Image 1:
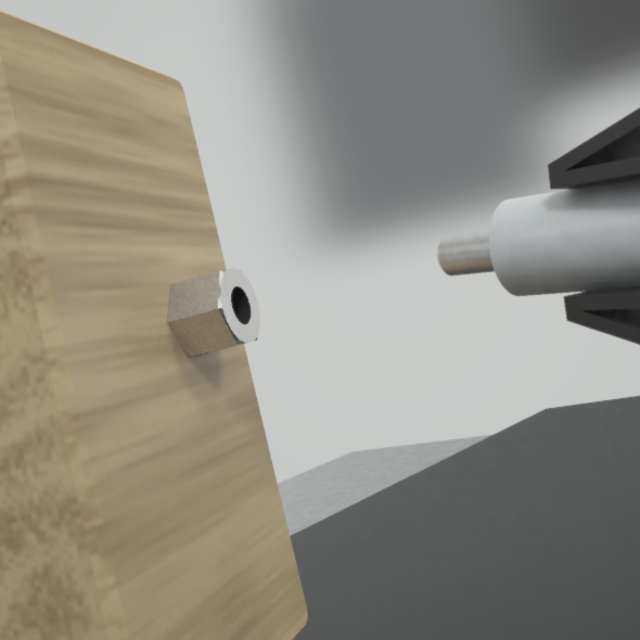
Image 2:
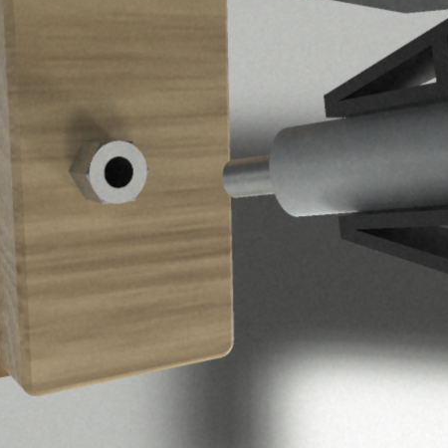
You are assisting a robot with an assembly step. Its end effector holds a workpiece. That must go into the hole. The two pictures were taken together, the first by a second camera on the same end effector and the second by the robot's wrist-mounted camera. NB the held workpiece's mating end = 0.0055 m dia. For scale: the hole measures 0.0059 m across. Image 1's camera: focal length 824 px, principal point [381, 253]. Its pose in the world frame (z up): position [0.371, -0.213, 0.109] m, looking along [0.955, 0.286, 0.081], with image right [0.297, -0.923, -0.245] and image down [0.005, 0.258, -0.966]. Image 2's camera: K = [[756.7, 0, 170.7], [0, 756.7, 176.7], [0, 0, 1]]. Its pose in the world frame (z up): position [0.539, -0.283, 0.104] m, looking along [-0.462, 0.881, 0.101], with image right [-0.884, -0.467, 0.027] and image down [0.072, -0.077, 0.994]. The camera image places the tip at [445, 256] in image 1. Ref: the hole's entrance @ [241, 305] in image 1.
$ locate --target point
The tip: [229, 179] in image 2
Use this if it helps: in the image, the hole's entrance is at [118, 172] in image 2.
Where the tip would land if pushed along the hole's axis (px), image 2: [134, 165]
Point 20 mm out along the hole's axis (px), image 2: [169, 181]
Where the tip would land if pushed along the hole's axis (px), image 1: [232, 314]
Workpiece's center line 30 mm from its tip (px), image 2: [429, 155]
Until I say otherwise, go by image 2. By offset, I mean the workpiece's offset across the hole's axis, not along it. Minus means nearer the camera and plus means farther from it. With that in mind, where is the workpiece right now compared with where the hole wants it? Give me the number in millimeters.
+2.9 mm
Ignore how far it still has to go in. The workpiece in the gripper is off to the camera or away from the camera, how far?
Away from the camera, 2.9 mm.
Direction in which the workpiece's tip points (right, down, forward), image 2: [-0.76, 0.10, 0.64]
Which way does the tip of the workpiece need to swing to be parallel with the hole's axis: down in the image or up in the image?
Up
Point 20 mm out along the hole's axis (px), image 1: [363, 271]
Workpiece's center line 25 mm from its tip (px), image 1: [620, 235]
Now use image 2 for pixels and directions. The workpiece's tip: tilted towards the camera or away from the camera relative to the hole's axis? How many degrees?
Towards, 20.8 deg
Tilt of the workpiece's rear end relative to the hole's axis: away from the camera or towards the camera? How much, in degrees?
Away, 20.8 deg
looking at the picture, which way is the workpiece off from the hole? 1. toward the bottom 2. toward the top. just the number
2
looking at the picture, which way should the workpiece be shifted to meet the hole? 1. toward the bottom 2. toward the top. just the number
1
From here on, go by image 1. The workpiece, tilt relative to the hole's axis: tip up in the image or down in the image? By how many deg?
Up, 6.7 deg
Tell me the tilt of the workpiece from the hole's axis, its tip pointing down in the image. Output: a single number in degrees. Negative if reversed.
-6.7
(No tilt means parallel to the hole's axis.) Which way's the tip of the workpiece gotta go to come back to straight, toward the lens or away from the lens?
Toward
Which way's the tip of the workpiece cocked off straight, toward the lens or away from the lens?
Away
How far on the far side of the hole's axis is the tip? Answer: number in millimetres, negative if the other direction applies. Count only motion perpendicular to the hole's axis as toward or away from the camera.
-3.2
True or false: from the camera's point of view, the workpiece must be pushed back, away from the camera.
True
